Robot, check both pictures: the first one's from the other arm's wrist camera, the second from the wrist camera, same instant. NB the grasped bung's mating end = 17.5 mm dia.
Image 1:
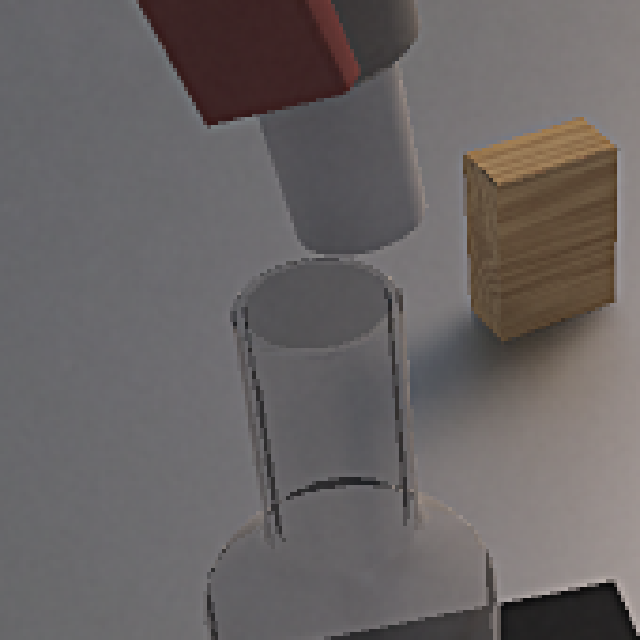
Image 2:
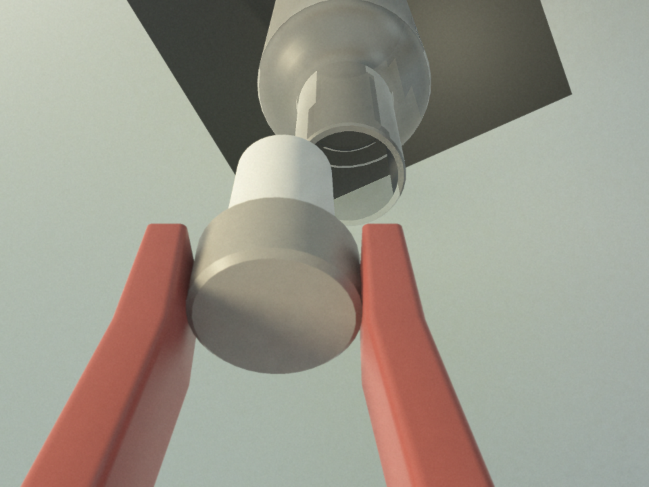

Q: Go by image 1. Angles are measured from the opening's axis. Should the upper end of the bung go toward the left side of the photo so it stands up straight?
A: No
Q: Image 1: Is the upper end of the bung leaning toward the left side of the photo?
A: Yes
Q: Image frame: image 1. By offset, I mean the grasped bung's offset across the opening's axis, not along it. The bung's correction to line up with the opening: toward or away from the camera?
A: Toward
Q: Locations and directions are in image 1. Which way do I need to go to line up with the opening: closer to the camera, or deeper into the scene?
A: Closer to the camera.
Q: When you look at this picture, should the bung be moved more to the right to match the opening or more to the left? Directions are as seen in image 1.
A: left
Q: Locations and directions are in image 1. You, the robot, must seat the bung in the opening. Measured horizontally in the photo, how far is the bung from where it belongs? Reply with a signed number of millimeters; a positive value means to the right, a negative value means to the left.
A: +6.5 mm
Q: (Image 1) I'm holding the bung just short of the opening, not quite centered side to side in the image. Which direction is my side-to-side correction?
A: Leftward.
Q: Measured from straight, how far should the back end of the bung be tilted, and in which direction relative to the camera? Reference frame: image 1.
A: 3°, toward the camera
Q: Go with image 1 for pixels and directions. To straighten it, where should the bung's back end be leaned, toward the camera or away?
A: It should be leaned toward the camera.
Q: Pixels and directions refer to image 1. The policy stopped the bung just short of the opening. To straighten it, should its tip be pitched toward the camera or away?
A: Its tip should be pitched away from the camera.
